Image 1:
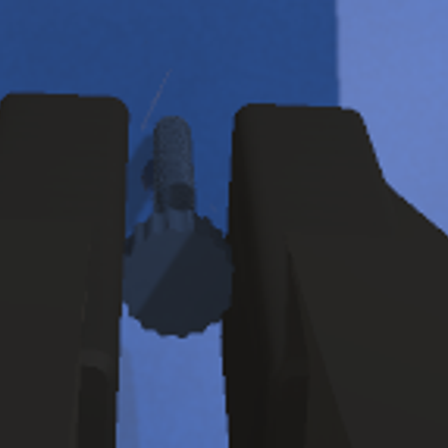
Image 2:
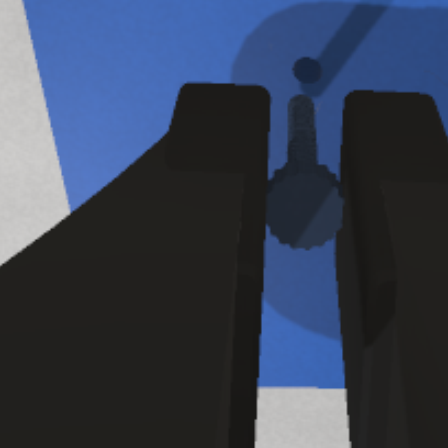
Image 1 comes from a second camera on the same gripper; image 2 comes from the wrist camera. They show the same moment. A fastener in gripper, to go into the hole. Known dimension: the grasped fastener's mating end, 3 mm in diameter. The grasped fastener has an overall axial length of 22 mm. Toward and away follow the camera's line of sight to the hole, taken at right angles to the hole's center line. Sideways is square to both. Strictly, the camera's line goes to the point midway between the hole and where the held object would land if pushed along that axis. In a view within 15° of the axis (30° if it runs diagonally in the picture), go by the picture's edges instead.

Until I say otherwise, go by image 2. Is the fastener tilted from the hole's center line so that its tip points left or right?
Left
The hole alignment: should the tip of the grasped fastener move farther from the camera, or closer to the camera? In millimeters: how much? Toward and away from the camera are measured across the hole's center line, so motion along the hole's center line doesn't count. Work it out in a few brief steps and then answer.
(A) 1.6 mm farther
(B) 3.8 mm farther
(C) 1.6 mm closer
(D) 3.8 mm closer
Image 2: tip at [300, 106], hole at [307, 70]
Image 1: tip at [172, 132], hole at [162, 176]
Let g be the gap along the axis, d the offset away from image 2's camera, and s the offset to the right in image 2
s ≈ 0.2 mm
In image 2 it looks 3.9 mm out along the axis: 0.52 g + 0.85 d = 3.9
In image 1 it looks -2.5 mm out along the axis: 0.32 g - 0.74 d - 0.6 s = -2.5
Solving: g = 1.3 mm, d = 3.8 mm
Answer: D
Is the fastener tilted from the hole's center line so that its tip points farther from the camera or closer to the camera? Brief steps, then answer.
Tip at [300, 106]
20 mm back along its center line: [303, 200]
If it were straight, that would be at [271, 230]
The difference has a component of 34.1 px closer to the camera
At about 9.35 px/mm, that's 34.1 / 9.35 = 3.6 mm
Its rear end leans asin(3.6 / 20) = 10° that way, so its tip points farther from the camera
Answer: Farther
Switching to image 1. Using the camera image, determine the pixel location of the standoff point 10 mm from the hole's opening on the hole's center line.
[184, 218]
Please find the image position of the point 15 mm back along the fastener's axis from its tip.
[175, 228]
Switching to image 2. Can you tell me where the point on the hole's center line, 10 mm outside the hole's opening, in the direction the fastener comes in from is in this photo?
[294, 123]
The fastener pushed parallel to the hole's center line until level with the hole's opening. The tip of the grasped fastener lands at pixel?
[302, 100]
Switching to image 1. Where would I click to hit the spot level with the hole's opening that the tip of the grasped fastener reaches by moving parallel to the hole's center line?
[169, 128]
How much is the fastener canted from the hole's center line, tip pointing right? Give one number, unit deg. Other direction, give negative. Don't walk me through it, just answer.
12
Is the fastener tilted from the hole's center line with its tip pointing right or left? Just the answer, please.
Right
